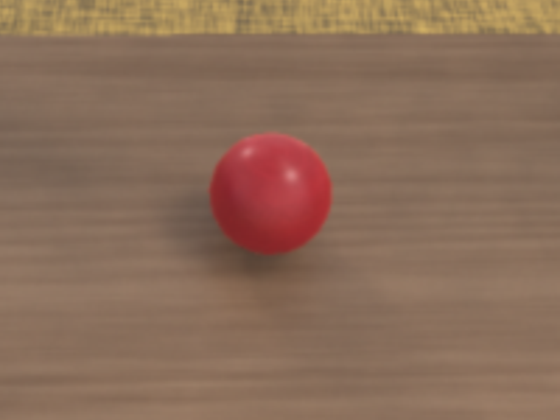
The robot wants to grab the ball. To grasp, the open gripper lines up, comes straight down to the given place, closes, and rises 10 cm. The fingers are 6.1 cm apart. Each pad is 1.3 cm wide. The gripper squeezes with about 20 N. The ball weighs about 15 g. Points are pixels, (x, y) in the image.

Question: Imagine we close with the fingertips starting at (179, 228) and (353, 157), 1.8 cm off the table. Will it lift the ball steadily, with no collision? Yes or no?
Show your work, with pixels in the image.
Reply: Way in: clear.
The fingers overlap it by 1.8 cm from their tips.
Width at the pads: 3.5 cm
Once gripped, the pads press on it head-on.
Weight: about 15 g
Center of mass: (270, 193), 0.1 cm horizontally from the middle of where it's gripped
The pads can hold that.
Answer: Yes
